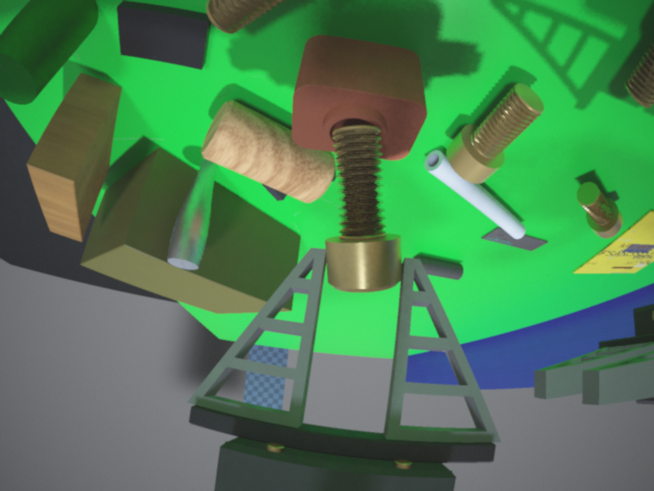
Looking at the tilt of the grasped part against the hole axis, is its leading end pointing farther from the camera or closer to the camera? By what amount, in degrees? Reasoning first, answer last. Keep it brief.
If it were straight, the grasped part would be seen about 48° from end-on
It's seen about 79° from end-on
Its rear end leans 79 - 48 = 31° farther from the camera, so its leading end points closer to the camera
=> Closer, 31 deg
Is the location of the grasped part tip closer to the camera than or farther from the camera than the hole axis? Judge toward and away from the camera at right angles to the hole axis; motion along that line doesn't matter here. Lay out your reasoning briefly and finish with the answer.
Leading end at (356, 130), hole at (354, 135)
Gap along the axis ≈ 3.9 mm
Pushed straight in, it lands at (356, 121)
Its miss has a component of 13.7 px closer to the camera
Scale that way ≈ 1.96 px/mm
Offset = 13.7 / 1.96 = 7.0 mm
=> Closer
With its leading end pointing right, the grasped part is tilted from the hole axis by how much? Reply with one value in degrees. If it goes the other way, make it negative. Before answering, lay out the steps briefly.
Leading end at (356, 130)
50 mm back along its center line: (365, 282)
If it were straight, that would be at (346, 279)
The difference has a component of 21.2 px right
At about 3.4 px/mm, that's 21.2 / 3.4 = 6.2 mm
Its rear end leans asin(6.2 / 50) = 7° that way, so its leading end points left
=> -7
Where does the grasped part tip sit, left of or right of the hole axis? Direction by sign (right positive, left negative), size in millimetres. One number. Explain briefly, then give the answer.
Leading end at (356, 130), hole at (354, 135)
Gap along the axis ≈ 3.9 mm
Pushed straight in, it lands at (356, 121)
Its miss has a component of 1.7 px right
Scale that way ≈ 2.96 px/mm
Offset = 1.7 / 2.96 = 0.6 mm
=> +0.6
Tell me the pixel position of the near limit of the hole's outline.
(355, 118)
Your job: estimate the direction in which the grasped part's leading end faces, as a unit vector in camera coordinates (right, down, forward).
[-0.06, -0.99, -0.13]
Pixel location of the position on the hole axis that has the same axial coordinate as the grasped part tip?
(353, 143)
